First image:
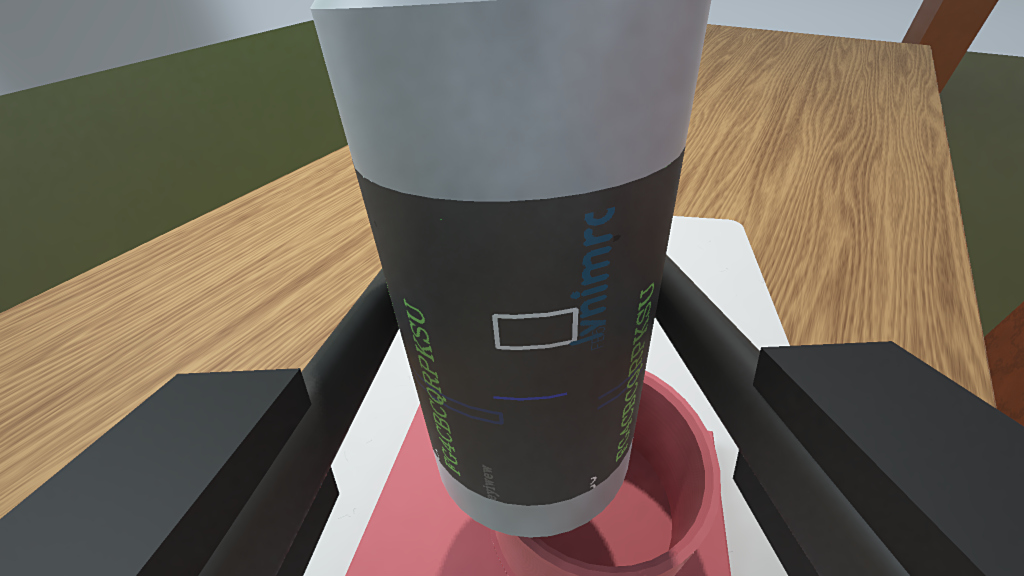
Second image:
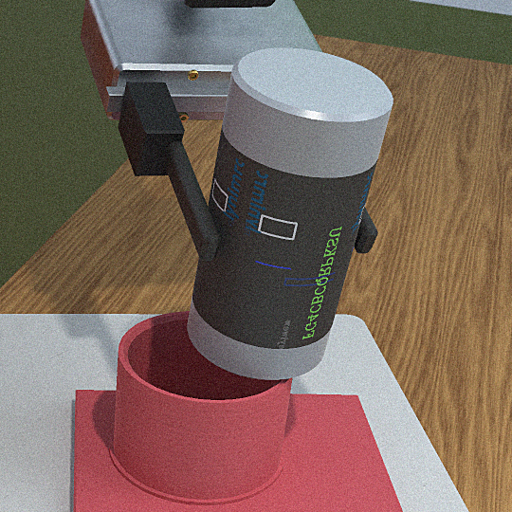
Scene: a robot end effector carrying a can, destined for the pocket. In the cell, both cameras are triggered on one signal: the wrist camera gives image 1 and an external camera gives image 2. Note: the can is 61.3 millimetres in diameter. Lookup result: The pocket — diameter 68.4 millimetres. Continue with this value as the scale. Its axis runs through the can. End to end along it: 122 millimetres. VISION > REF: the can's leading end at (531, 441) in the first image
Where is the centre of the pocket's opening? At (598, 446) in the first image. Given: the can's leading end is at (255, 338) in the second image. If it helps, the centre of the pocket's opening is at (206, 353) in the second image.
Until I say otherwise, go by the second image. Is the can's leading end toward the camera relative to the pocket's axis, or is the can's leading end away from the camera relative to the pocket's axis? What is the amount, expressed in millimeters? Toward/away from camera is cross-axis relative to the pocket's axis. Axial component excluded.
Away, 8.9 mm
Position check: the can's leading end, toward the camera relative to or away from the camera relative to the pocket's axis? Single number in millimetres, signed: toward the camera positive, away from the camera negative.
-8.9
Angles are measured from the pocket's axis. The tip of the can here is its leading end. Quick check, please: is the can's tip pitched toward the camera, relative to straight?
No
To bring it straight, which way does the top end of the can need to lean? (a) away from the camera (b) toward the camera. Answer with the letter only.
a
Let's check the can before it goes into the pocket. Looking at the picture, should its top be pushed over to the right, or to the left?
Left
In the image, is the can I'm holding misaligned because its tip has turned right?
No
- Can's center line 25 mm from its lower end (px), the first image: (529, 389)
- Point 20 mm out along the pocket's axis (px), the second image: (210, 313)
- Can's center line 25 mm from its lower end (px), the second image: (266, 292)
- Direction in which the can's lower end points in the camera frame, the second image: [-0.16, 0.79, 0.59]
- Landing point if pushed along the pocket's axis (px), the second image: (254, 348)
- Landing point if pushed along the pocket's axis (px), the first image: (531, 449)
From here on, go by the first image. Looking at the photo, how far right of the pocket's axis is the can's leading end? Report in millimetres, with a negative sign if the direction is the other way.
-21.8
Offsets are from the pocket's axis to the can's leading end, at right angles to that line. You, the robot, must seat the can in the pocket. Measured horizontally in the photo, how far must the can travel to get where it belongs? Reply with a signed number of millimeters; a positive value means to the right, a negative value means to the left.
+21.8 mm
